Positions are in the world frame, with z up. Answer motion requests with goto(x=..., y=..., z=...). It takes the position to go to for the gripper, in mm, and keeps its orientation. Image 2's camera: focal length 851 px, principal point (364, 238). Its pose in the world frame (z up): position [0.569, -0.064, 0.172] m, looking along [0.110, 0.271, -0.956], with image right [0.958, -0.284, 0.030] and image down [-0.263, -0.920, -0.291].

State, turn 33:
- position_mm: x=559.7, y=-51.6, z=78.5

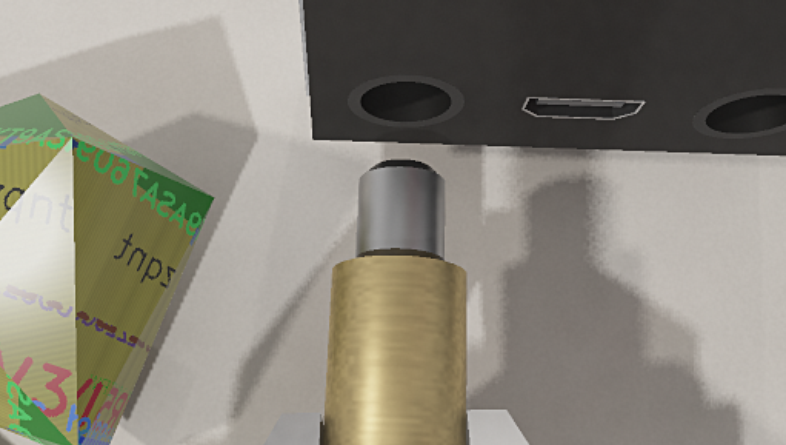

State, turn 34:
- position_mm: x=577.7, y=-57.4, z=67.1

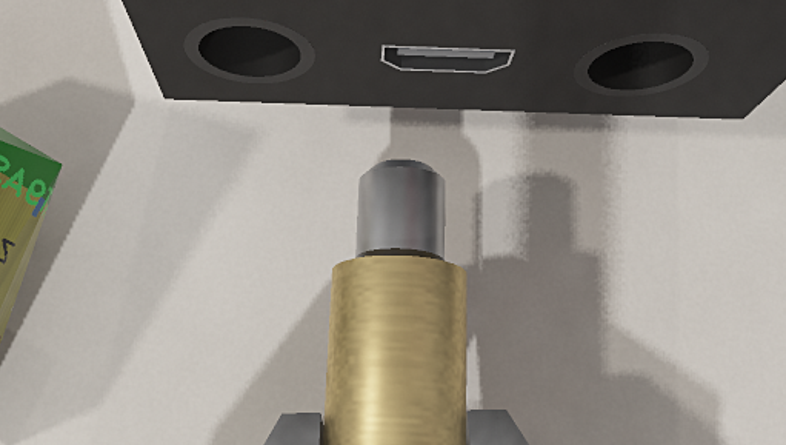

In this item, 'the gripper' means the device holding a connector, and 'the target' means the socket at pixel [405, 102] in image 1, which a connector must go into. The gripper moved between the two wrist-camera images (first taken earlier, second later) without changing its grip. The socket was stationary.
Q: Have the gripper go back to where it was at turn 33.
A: goto(x=559.7, y=-51.6, z=78.5)
